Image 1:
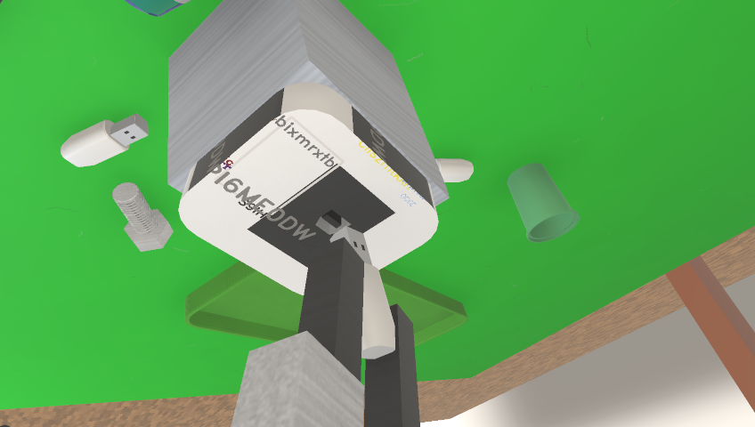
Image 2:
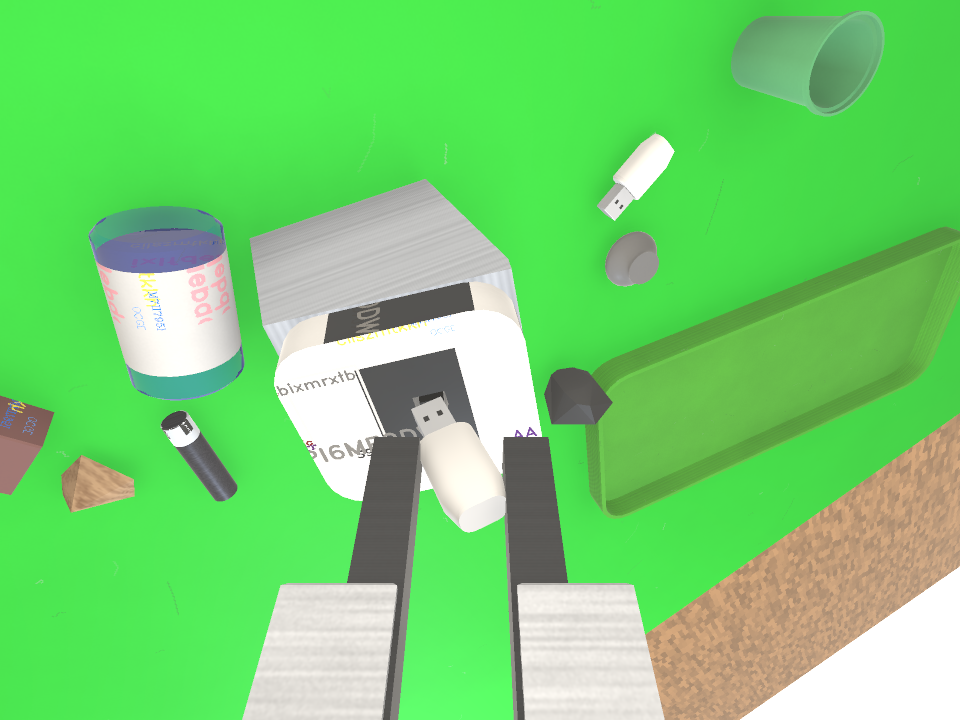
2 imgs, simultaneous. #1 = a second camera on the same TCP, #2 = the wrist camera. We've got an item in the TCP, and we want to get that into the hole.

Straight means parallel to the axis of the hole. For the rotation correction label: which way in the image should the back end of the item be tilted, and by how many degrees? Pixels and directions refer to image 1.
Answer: Left, 11°
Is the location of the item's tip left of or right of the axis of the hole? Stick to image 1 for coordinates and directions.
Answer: Right
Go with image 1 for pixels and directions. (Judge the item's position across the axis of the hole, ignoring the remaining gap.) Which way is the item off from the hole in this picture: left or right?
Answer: right
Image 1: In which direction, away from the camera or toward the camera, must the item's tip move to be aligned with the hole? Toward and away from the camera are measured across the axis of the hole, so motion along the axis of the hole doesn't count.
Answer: Away
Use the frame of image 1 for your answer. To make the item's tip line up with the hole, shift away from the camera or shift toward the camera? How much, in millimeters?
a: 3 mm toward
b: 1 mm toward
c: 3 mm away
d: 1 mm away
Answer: c
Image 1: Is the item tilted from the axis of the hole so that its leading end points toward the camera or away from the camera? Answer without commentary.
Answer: Toward
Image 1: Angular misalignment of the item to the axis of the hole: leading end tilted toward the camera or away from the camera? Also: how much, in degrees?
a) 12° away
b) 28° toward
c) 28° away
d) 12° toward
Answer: d
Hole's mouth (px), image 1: [331, 223]
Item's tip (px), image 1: [345, 235]
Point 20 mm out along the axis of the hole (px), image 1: [332, 274]
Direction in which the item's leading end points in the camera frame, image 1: [-0.25, -0.81, 0.53]
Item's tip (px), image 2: [429, 412]
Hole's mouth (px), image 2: [432, 405]
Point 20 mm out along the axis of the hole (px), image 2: [436, 460]
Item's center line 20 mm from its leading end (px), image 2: [457, 465]
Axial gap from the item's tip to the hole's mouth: 8 mm
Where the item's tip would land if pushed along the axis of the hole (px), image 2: [427, 391]
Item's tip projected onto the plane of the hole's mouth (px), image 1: [344, 215]
